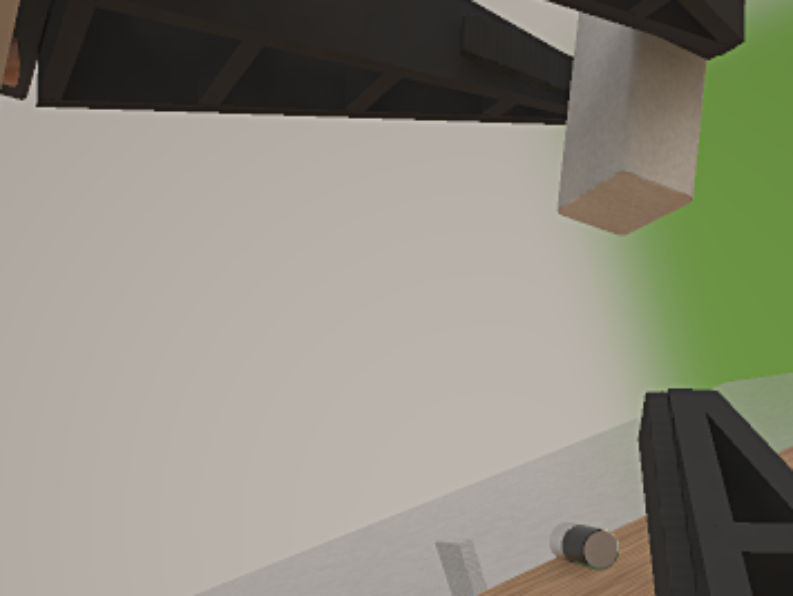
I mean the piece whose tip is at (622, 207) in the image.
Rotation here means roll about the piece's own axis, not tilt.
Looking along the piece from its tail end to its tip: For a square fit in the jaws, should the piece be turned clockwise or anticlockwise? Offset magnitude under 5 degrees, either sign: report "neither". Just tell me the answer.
Anticlockwise

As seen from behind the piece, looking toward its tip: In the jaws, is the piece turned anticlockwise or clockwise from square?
Clockwise

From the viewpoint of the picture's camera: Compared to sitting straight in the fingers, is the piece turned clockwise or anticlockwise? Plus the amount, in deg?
Anticlockwise, 6.5 degrees
